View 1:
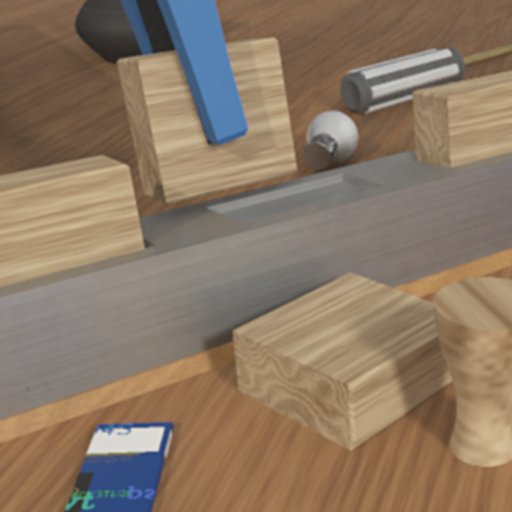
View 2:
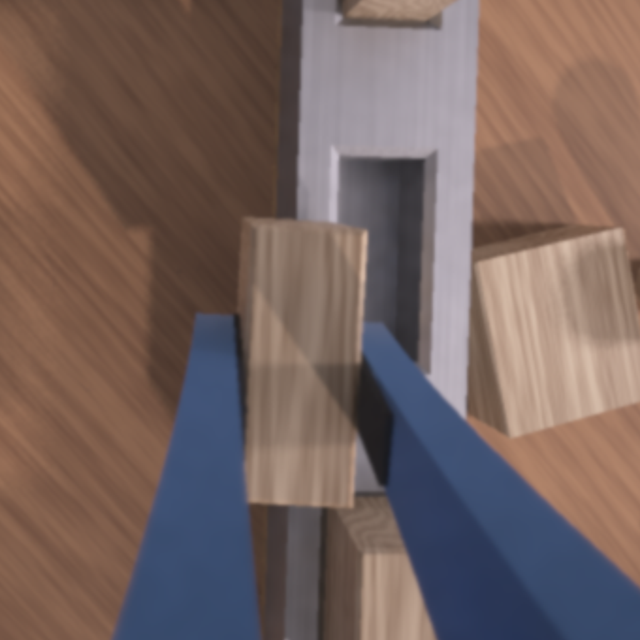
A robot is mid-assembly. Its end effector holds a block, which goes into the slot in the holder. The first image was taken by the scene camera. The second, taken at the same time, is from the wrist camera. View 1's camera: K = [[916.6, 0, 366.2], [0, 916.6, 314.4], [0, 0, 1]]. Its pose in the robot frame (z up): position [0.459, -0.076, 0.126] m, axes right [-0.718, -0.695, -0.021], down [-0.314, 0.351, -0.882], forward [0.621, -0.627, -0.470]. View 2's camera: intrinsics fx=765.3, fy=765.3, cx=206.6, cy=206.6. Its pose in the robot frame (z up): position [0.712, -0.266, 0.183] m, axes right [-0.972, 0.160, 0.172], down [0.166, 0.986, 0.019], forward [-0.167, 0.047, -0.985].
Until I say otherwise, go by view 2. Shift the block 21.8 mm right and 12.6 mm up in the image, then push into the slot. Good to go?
No. Swing the block's back end 4° right, pivoting on its leading end. Then make that move, and slide it straight in.

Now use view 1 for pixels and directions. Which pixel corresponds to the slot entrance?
[296, 196]

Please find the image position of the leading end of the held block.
[222, 185]

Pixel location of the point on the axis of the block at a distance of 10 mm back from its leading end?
[216, 152]

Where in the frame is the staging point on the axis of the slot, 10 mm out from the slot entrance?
[292, 162]

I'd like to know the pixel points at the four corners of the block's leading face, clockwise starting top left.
[148, 197], [270, 169], [294, 173], [168, 203]

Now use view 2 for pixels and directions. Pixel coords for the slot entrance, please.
[381, 260]

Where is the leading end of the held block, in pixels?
[280, 323]

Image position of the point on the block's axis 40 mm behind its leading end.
[302, 367]

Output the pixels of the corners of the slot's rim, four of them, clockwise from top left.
[340, 154], [428, 157], [421, 364], [334, 363]

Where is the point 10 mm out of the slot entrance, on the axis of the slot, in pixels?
[396, 264]

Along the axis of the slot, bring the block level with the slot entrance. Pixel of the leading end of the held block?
[278, 321]

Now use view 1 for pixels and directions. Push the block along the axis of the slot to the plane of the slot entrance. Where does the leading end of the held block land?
[223, 193]

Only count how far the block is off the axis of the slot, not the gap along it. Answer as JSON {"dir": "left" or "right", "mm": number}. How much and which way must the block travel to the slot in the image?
{"dir": "right", "mm": 21.4}
